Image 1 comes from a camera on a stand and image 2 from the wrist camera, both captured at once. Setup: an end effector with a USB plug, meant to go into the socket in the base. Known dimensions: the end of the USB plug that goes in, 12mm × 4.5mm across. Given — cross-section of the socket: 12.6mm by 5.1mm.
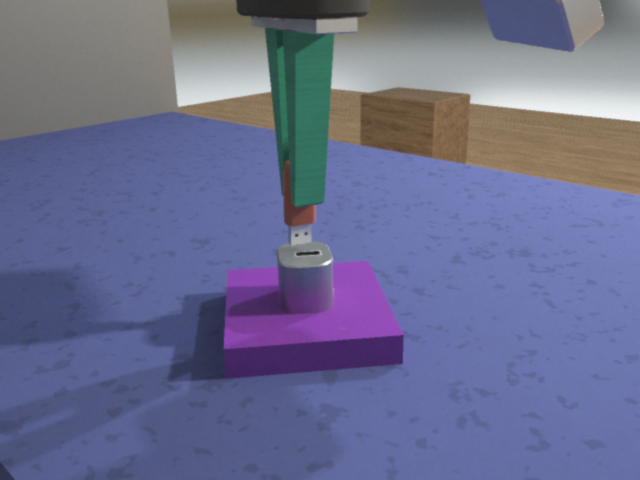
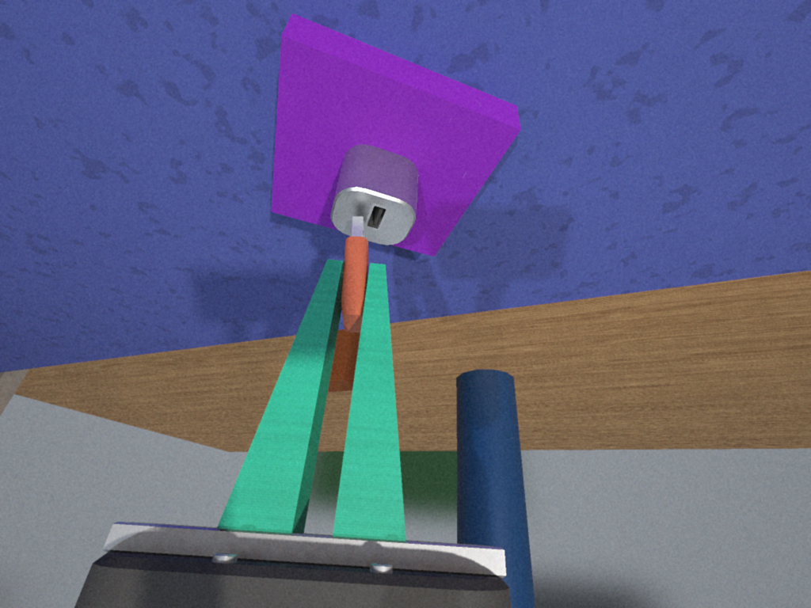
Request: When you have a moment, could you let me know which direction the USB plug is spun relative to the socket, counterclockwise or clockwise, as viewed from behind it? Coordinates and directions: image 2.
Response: Counterclockwise

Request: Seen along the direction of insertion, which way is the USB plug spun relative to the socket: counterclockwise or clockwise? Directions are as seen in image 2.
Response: It's spun counterclockwise.

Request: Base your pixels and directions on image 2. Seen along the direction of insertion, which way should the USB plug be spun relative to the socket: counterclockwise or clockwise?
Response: It should be spun clockwise.

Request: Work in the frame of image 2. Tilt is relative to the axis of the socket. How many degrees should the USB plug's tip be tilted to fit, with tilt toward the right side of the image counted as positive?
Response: 5.0°

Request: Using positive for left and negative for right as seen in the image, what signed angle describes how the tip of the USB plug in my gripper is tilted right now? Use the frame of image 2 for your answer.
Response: 5.0°

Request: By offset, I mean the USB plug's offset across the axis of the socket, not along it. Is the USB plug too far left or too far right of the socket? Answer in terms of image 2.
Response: left

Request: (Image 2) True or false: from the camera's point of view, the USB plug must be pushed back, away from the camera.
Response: False

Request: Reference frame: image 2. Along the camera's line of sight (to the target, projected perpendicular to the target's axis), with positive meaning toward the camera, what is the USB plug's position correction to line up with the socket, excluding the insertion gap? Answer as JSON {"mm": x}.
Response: {"mm": 2.6}
